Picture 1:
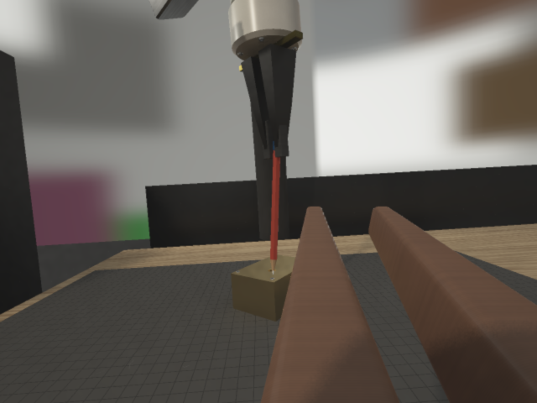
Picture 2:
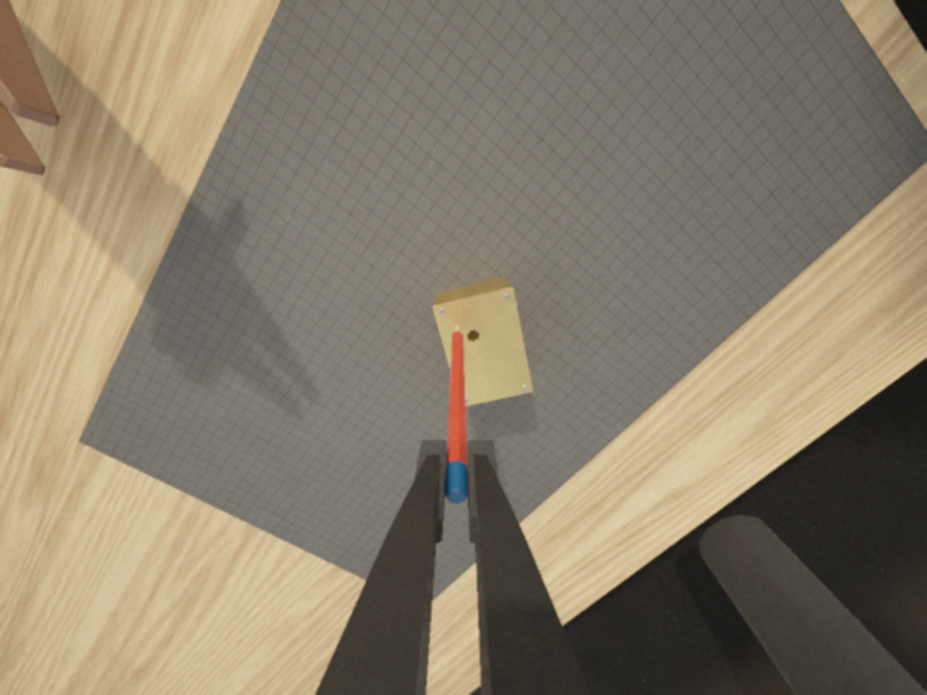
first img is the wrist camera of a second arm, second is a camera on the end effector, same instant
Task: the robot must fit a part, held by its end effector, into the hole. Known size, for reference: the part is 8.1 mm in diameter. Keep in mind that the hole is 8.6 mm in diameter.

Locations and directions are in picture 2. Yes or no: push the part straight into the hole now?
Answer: No. Tilt the part's tail end 6.5 degrees to the near side, pivoting on its leading end. Shift the part 11 mm right and 8 mm to the far side. Then guide it straight in.
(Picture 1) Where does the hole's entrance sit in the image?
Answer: [271, 270]
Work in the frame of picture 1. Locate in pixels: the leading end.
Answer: [273, 274]
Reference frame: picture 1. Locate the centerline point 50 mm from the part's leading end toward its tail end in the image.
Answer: [274, 225]
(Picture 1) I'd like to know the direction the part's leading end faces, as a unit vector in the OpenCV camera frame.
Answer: [-0.03, 1.00, 0.00]
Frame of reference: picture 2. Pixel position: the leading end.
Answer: [457, 326]
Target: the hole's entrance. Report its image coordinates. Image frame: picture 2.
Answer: [473, 336]
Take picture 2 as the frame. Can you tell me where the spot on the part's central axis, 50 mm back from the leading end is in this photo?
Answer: [457, 362]
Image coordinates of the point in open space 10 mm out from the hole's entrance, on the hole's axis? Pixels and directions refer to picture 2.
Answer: [473, 341]
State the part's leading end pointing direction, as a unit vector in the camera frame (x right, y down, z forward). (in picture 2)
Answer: [-0.01, -0.48, 0.88]
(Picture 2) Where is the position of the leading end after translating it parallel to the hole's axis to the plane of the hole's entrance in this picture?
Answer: [457, 325]
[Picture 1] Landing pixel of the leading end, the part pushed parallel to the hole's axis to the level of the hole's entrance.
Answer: [273, 274]
